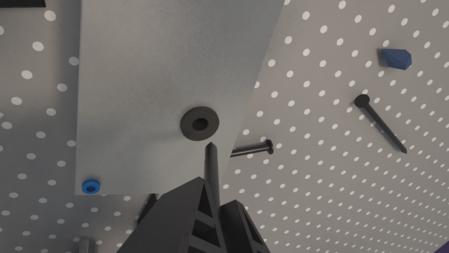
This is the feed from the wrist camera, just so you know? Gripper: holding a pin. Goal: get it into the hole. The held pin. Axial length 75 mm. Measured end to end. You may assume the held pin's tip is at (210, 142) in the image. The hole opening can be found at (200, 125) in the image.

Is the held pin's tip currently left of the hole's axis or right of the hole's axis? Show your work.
Leading end at (210, 142), hole at (200, 125)
Gap along the axis ≈ 11.6 mm
Pushed straight in, it lands at (202, 123)
Its miss has a component of 3.1 px right
Scale that way ≈ 2.75 px/mm
Offset = 3.1 / 2.75 = 1.1 mm
Final answer: Right
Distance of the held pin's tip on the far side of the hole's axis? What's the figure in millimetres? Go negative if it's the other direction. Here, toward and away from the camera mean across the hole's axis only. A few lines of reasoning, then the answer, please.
Leading end at (210, 142), hole at (200, 125)
Gap along the axis ≈ 11.6 mm
Pushed straight in, it lands at (202, 123)
Its miss has a component of 1.1 px towards the camera
Scale that way ≈ 2.19 px/mm
Offset = 1.1 / 2.19 = 0.5 mm
Final answer: -0.5
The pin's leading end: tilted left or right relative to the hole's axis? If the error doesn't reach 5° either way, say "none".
Right
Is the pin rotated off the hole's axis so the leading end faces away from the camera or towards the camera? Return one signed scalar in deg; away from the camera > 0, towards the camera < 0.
20
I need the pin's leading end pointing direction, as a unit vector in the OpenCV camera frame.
[-0.04, -0.33, 0.94]
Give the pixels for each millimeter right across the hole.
2.8
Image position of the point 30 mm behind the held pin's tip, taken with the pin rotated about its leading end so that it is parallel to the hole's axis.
(240, 212)
